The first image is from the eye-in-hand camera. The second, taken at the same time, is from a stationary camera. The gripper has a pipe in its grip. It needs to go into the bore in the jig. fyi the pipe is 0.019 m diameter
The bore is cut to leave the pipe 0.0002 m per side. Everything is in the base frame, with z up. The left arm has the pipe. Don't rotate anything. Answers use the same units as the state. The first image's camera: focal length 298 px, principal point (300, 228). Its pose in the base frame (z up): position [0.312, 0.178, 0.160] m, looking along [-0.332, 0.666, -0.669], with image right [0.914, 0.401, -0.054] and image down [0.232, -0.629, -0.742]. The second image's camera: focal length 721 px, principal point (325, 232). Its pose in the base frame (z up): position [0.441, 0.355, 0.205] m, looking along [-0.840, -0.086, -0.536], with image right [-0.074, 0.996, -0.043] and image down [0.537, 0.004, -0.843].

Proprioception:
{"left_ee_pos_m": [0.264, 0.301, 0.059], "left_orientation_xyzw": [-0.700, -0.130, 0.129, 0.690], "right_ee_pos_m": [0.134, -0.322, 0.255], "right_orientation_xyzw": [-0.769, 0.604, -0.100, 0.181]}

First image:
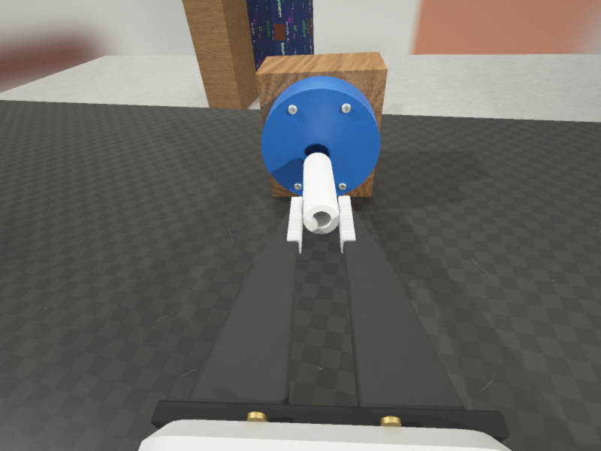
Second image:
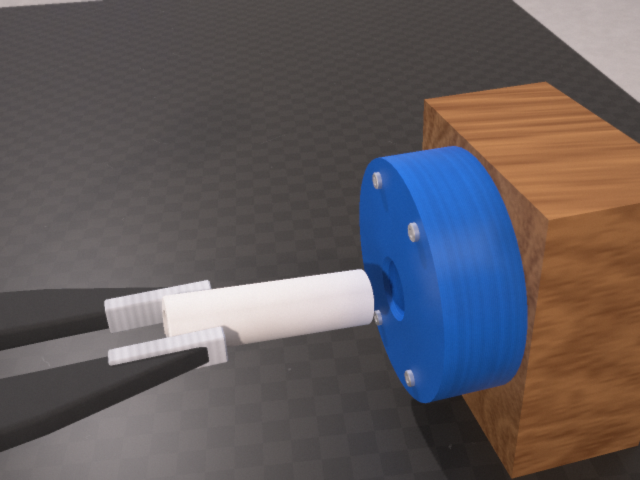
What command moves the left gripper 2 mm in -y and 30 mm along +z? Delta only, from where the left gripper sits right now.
[0.000, -0.002, 0.030]
